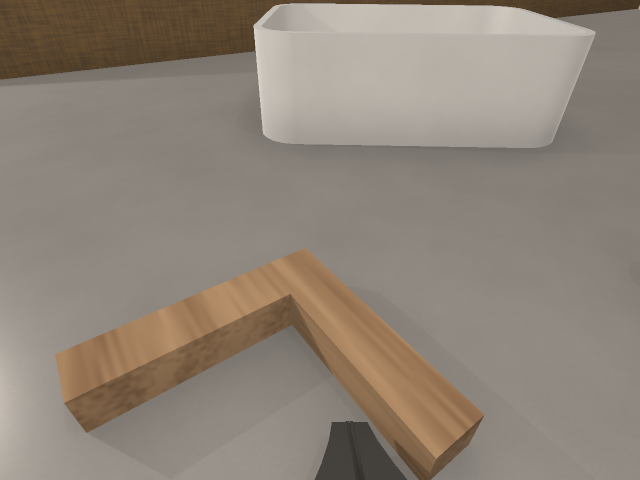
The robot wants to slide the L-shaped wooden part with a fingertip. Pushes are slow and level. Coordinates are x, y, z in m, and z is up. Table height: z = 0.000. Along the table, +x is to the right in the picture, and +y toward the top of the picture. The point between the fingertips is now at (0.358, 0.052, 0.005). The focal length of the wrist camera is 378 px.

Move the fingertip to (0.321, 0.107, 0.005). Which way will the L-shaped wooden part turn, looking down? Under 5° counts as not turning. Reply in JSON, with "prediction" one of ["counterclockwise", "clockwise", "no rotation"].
{"prediction": "no rotation"}

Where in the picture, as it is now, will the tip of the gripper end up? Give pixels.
(249, 300)

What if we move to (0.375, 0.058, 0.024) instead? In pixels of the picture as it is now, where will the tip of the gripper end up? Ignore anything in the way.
(412, 380)
